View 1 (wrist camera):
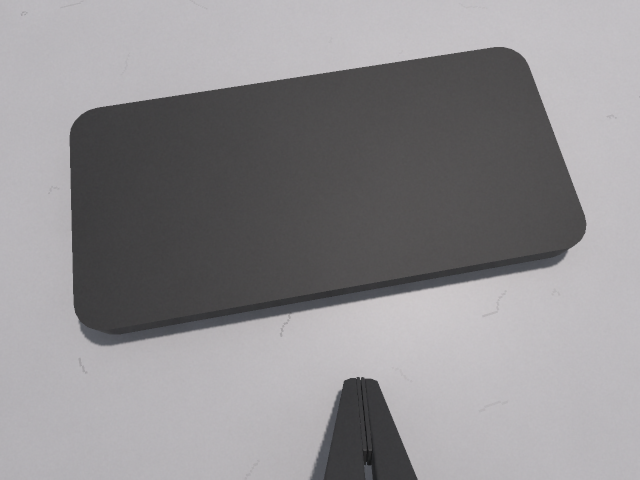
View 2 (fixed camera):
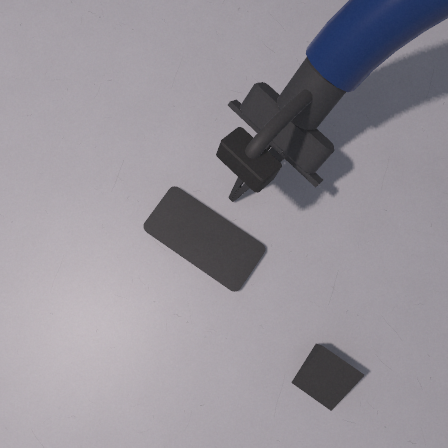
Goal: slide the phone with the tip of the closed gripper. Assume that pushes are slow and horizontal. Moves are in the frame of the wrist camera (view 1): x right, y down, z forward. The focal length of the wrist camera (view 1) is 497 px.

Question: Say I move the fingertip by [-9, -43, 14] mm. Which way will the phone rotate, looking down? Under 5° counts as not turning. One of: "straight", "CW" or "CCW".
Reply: straight

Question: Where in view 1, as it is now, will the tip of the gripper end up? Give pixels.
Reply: [324, 217]

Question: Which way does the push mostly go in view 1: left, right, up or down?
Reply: up

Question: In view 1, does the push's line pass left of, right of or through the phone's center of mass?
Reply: Through it

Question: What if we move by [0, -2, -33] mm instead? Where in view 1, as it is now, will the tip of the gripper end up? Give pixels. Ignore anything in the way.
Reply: [374, 427]

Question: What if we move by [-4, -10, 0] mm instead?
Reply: [343, 344]
